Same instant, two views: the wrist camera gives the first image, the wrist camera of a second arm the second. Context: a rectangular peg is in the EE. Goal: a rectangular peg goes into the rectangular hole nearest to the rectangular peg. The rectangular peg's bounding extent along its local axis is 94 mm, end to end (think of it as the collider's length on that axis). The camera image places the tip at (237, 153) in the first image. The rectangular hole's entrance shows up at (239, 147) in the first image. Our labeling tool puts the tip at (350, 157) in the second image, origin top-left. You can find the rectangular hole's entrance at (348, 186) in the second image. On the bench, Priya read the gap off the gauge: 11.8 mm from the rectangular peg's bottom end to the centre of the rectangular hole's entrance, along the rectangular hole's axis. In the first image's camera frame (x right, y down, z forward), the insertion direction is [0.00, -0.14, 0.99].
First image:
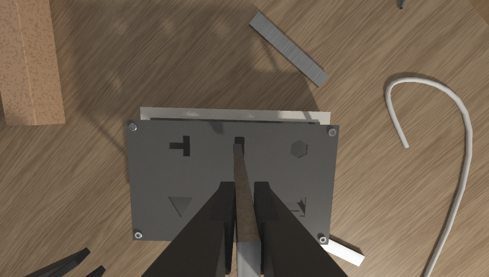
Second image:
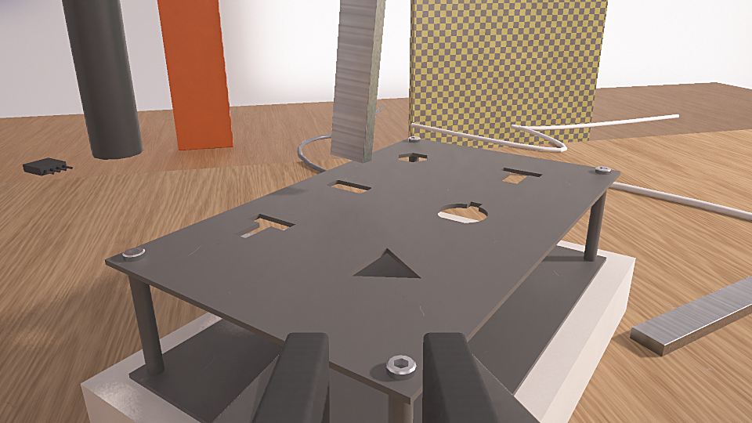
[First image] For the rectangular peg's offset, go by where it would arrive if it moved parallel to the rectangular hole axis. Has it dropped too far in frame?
Yes
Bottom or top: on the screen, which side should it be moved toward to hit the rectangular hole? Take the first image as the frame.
top
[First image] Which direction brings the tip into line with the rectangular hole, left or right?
Right
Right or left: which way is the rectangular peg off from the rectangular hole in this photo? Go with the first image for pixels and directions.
It's off to the left.
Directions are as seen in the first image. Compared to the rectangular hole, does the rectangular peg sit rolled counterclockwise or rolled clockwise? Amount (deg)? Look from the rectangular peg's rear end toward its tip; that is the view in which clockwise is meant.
Counterclockwise, 1.5°
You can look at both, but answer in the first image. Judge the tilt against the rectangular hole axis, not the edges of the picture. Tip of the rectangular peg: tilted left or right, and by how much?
Left by 3.8°
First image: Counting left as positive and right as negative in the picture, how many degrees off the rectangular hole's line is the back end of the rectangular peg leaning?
-3.8°
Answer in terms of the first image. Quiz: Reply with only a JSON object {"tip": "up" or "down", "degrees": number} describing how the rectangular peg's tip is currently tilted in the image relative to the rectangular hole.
{"tip": "up", "degrees": 4.2}
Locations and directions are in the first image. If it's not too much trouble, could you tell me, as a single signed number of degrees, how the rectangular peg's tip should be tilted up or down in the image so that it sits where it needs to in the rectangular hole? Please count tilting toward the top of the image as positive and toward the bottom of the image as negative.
-4.2°
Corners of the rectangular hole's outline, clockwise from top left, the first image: (234, 136), (244, 136), (243, 158), (234, 158)
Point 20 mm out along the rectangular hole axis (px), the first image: (238, 153)
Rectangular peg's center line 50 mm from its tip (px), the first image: (240, 185)
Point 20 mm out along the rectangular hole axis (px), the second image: (347, 133)
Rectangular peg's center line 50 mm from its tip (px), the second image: (362, 9)
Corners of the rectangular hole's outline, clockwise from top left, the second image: (325, 185), (337, 179), (372, 187), (360, 193)
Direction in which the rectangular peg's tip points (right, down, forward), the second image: [-0.09, 0.93, 0.36]
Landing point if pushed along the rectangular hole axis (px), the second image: (351, 188)
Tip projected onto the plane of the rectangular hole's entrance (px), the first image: (237, 150)
